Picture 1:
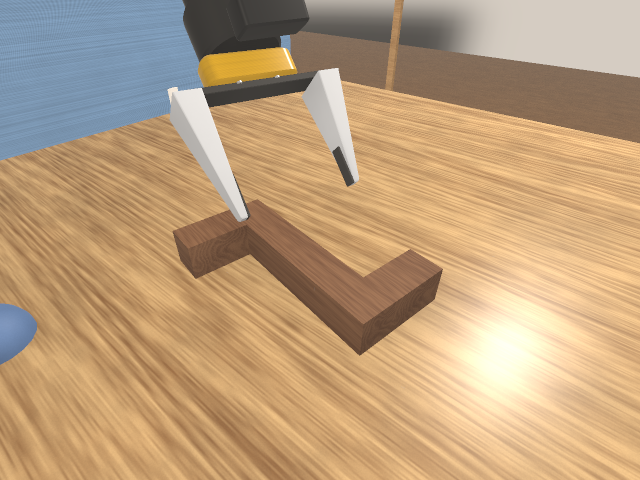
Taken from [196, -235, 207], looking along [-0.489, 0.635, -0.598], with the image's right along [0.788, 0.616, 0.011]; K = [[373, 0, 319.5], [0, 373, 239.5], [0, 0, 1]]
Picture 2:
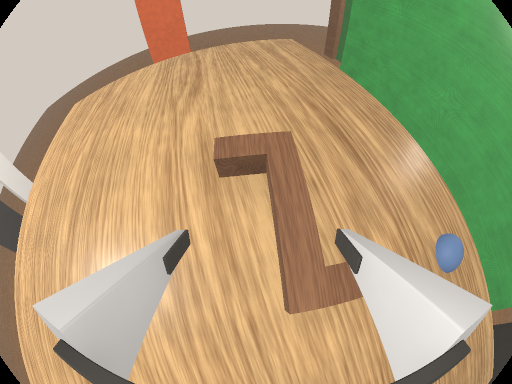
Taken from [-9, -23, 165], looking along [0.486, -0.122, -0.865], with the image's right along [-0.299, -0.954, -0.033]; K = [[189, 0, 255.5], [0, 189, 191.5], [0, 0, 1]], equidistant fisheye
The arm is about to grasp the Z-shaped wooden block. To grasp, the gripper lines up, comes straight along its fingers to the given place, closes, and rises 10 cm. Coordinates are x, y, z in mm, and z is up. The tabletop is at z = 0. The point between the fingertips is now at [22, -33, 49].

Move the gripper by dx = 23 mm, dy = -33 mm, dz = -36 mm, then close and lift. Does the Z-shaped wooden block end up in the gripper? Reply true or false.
true

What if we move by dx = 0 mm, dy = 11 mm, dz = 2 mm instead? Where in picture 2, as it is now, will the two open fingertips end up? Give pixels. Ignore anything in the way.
[173, 239] and [322, 240]

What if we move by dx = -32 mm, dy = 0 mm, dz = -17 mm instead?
[206, 285] and [344, 281]
